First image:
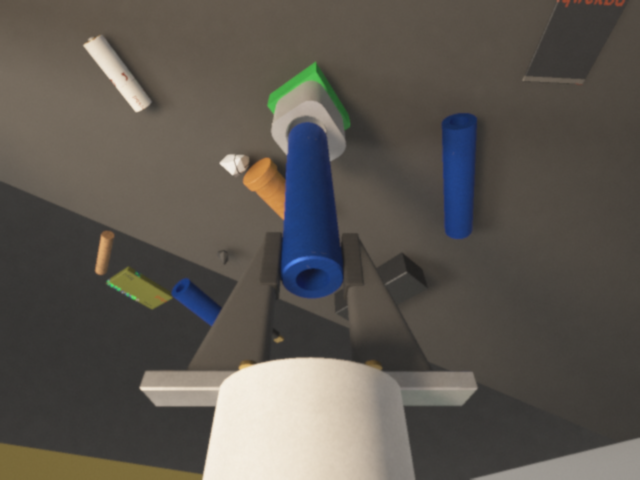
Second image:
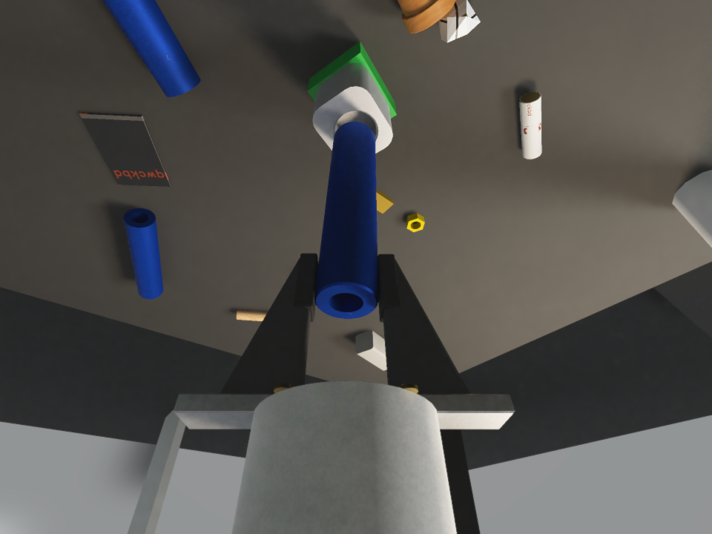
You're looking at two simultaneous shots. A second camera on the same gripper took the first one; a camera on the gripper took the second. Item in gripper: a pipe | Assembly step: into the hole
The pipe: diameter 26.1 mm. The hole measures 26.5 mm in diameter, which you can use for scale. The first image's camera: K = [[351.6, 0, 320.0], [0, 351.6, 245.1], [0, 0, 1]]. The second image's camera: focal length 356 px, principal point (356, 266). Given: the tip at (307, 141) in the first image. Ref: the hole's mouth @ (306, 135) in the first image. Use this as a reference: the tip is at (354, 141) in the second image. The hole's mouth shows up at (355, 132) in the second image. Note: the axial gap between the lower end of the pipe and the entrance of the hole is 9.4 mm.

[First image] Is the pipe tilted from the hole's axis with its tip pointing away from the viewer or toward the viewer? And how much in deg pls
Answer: 1° away
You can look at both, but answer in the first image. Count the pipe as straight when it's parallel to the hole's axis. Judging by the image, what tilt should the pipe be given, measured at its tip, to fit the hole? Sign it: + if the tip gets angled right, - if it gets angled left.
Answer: 2°
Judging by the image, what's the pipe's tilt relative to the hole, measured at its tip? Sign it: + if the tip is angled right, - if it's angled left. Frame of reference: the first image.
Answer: -2°
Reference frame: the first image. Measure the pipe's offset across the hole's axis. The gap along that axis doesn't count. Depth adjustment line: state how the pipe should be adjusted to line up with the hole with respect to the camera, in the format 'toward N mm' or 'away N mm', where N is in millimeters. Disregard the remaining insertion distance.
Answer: away 1.0 mm
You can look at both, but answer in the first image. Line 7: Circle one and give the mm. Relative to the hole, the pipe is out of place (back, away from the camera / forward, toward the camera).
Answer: Forward, toward the camera, 1.0 mm
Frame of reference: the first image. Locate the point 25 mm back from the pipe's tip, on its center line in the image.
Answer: (308, 160)
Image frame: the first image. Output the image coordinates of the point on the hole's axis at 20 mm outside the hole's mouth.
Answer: (306, 150)
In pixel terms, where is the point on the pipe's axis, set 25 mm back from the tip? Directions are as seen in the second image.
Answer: (353, 165)
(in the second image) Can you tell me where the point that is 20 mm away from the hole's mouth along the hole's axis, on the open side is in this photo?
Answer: (355, 149)
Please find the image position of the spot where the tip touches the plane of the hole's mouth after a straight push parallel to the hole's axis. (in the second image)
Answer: (354, 133)
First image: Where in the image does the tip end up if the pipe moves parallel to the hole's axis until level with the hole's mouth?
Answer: (308, 134)
